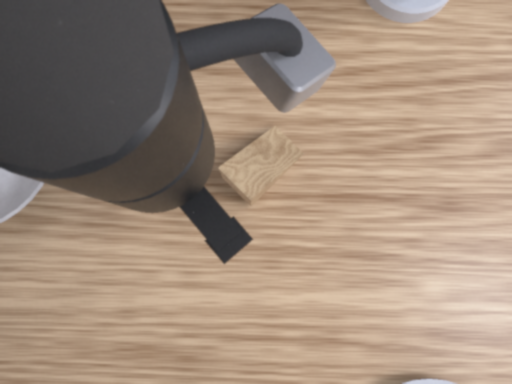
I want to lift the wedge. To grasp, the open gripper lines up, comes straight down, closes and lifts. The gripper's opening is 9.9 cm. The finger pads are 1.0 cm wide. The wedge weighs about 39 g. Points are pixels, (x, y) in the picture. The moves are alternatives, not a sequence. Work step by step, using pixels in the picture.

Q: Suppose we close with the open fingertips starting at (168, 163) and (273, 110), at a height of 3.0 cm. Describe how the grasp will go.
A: Way in: clear.
Between the pads: nothing. They close 1.3 cm to the side of it.
Answer: The fingers miss it, and close on air.

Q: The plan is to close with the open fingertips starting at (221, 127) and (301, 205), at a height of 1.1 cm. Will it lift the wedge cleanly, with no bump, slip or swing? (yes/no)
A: Way in: clear.
The fingers overlap it by 2.1 cm from their tips.
Width at the pads: 3.5 cm
Once gripped, the pads press on it head-on.
Weight: about 39 g
Center of mass: (255, 170), 0.7 cm horizontally from the middle of where it's gripped
The pads can hold that.
Answer: yes

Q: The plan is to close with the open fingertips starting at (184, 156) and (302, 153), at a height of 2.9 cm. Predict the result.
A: Way in: clear.
The fingers overlap it by 1.1 cm from their tips.
They meet a corner or a slope.
That's too steep for friction to hold.
Answer: It slips out of the fingers as they lift.

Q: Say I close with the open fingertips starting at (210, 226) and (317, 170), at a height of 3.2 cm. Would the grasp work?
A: Way in: clear.
The fingers overlap it by 1.6 cm from their tips.
They only catch its edge, so the first finger pushes it aside.
Answer: No

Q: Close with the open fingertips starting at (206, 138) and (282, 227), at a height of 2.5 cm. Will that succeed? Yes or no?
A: Way in: clear.
The fingers overlap it by 2.3 cm from their tips.
Width at the pads: 3.6 cm
Once gripped, the pads press on it about 5° from head-on.
Weight: about 39 g
Center of mass: (255, 170), 1.5 cm horizontally from the middle of where it's gripped
The pads can hold that.
Answer: Yes

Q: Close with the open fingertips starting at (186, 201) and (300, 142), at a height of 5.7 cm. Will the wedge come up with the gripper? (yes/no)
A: Way in: clear.
Between the pads: nothing. They close 0.9 cm short of it.
Answer: no

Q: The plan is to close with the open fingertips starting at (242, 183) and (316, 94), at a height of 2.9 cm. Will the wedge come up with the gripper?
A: Way in: a finger hits the wedge at (240, 187).
Answer: No.
